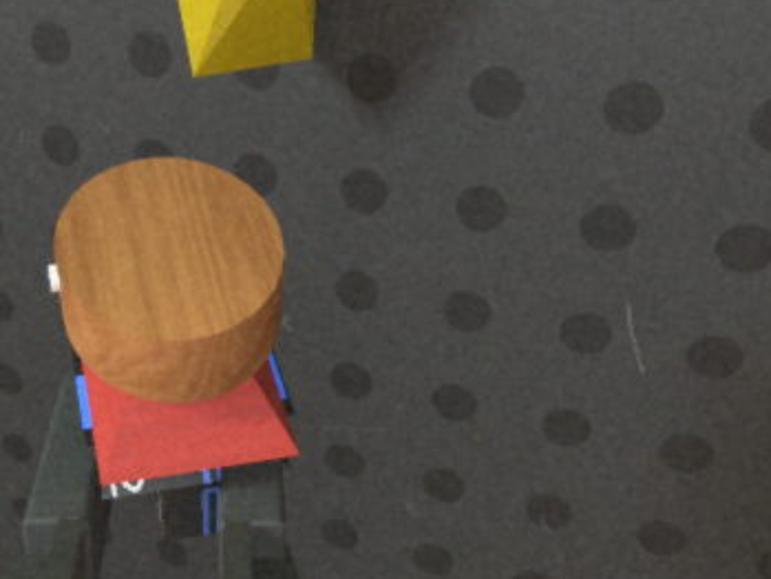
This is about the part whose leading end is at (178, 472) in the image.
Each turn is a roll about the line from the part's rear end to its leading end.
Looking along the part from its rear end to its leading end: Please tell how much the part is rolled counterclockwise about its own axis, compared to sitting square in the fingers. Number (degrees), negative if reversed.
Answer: 12.2
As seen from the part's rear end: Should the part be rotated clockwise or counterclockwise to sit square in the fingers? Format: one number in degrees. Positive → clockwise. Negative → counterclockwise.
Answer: 12.2
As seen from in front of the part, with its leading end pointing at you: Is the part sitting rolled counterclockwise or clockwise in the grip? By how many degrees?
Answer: Clockwise, 12.2°
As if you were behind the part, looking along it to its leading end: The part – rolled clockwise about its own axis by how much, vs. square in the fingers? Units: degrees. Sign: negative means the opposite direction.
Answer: -12.2
